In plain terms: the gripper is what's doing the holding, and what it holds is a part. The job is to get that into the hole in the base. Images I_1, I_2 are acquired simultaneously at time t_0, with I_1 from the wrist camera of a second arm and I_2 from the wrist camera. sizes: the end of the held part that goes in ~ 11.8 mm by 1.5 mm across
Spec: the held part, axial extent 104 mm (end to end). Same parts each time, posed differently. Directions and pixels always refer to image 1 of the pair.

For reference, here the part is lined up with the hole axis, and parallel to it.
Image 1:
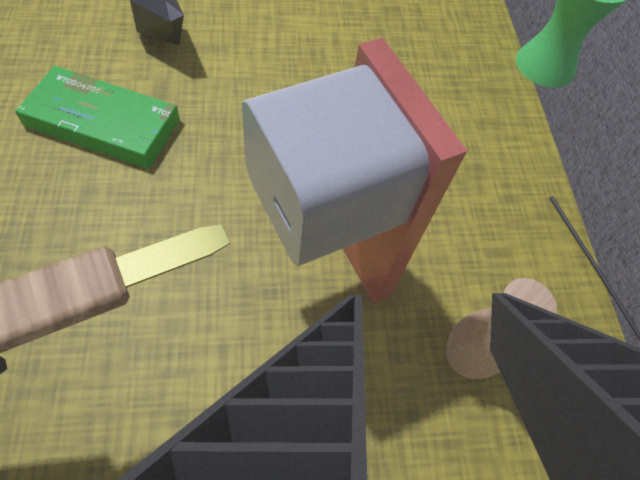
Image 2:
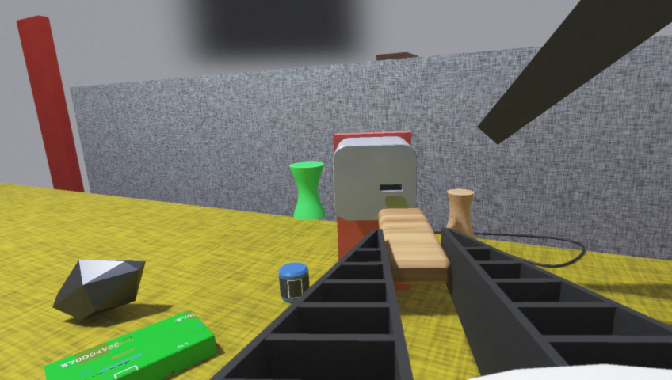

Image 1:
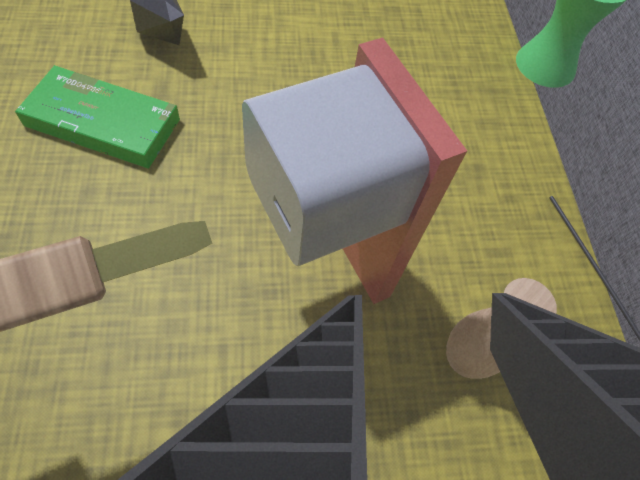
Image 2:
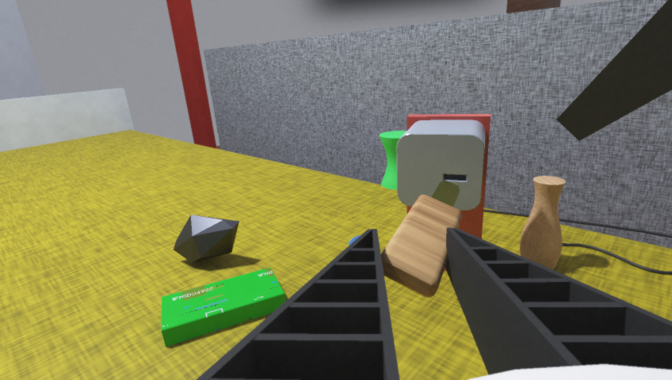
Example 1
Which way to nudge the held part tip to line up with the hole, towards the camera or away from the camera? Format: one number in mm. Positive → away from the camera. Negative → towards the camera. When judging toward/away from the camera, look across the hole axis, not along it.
5.2
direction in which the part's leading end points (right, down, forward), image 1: [0.92, -0.30, 0.26]
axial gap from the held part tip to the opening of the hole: 28.9 mm

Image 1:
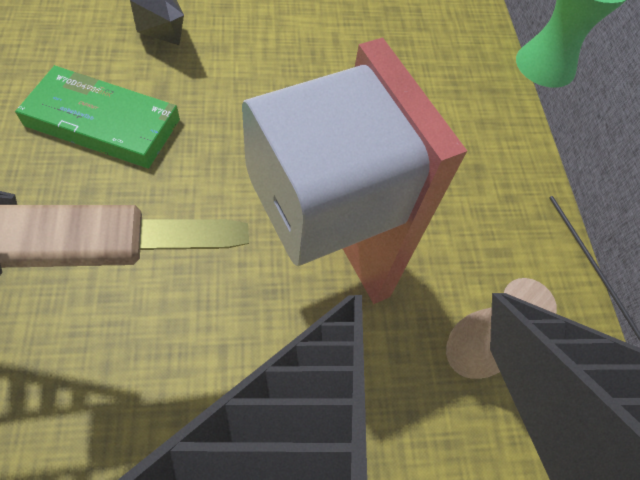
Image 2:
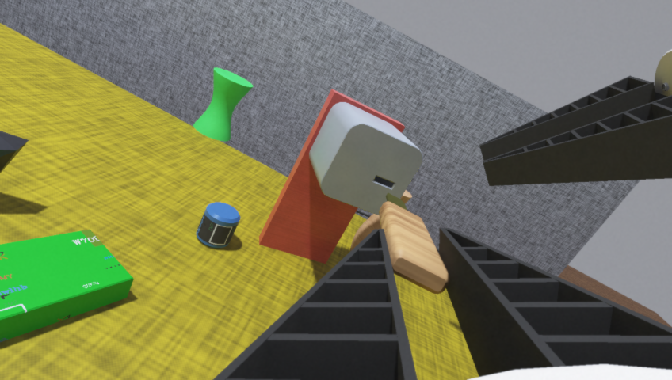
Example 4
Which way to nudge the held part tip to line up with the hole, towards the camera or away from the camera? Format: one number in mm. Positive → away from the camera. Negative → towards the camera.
-0.2
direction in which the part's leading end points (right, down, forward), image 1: [0.98, -0.01, 0.20]
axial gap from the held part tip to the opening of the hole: 14.8 mm

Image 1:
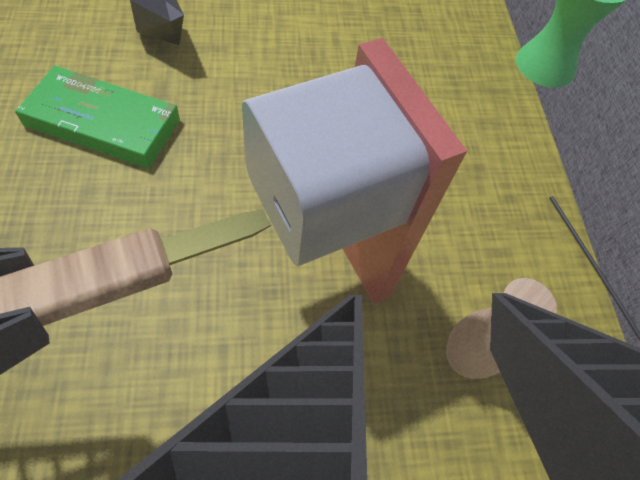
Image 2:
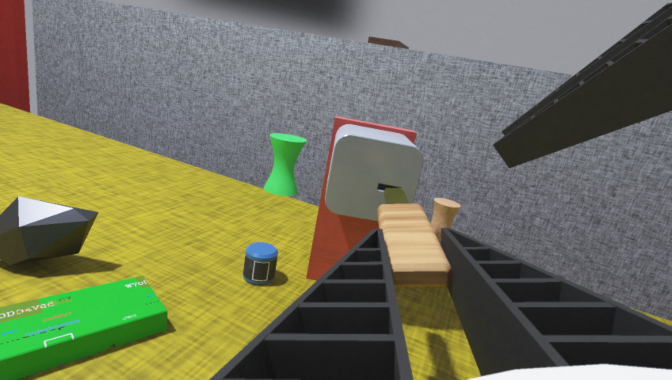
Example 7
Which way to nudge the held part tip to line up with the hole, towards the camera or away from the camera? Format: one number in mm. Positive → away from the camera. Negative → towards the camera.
2.4
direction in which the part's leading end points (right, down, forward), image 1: [0.91, -0.33, 0.25]
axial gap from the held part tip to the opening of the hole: 6.5 mm

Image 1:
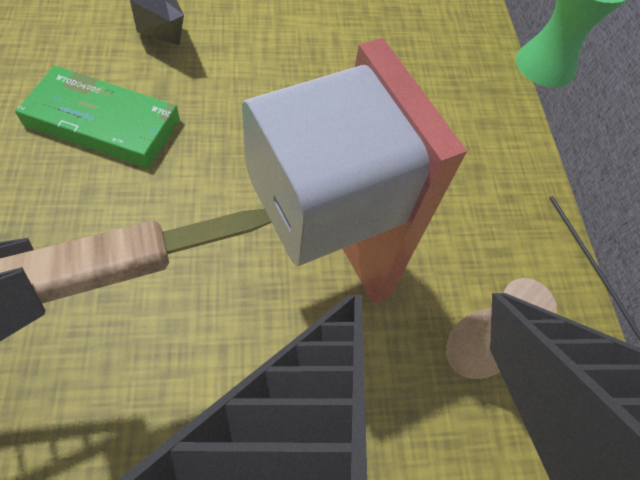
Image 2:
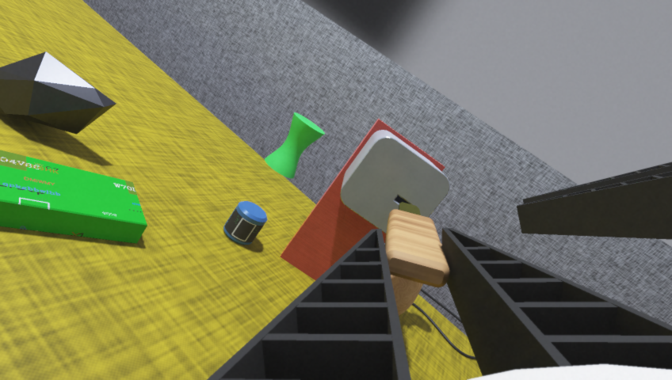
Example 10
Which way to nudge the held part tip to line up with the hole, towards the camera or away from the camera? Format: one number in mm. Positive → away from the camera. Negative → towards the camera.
1.9
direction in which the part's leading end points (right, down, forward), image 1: [0.94, -0.26, 0.22]
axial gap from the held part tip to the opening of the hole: 5.7 mm

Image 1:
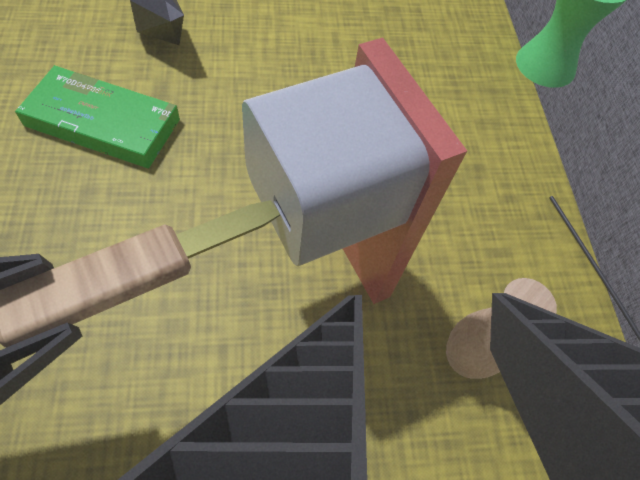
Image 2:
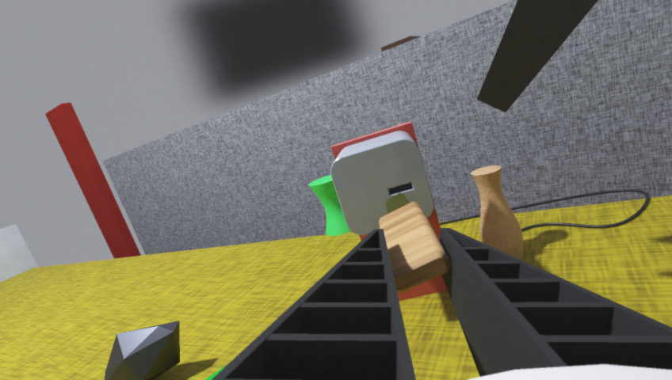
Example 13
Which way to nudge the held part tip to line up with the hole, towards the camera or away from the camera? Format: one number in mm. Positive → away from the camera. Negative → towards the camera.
-5.3
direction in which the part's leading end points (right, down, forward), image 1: [0.87, -0.39, 0.29]
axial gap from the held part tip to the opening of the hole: 0.3 mm
